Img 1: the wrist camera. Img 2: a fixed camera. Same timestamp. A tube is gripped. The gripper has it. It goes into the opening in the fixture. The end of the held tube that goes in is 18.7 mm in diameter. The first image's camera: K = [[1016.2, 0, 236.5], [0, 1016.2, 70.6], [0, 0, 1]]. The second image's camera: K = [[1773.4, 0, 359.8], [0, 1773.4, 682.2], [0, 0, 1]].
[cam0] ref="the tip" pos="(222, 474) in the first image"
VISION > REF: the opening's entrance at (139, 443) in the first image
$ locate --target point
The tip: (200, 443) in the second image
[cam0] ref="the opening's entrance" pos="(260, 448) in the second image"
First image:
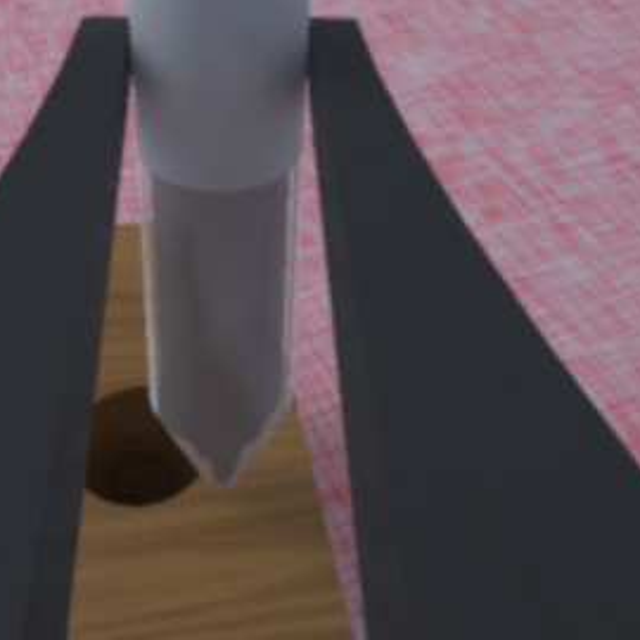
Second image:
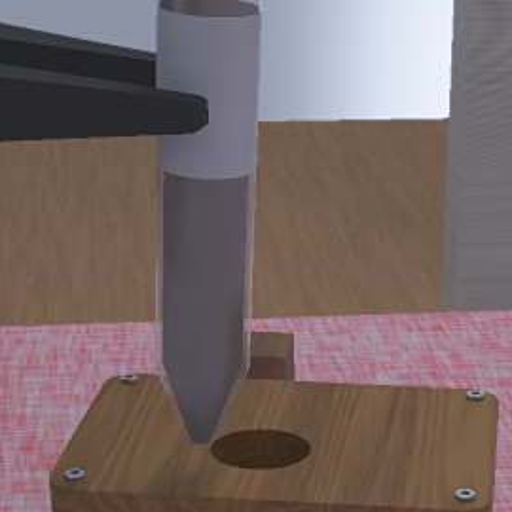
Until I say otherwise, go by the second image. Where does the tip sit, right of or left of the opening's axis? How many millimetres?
left, 12.4 mm

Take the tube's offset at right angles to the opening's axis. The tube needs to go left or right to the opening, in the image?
Right

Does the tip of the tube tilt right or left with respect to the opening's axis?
left

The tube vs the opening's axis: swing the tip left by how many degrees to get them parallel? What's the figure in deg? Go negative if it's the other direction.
-3

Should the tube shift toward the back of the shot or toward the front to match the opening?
Toward the back
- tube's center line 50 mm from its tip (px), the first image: (220, 188)
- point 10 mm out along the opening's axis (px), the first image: (137, 399)
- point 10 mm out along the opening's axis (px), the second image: (259, 404)
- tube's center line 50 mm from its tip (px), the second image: (205, 199)
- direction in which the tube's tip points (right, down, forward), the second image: [-0.07, 0.86, 0.51]
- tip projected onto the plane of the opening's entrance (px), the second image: (201, 467)
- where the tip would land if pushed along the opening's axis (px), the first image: (221, 497)

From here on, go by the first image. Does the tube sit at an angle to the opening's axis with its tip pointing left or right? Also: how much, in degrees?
0°

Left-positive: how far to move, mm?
11.8 mm

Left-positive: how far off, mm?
-11.8 mm
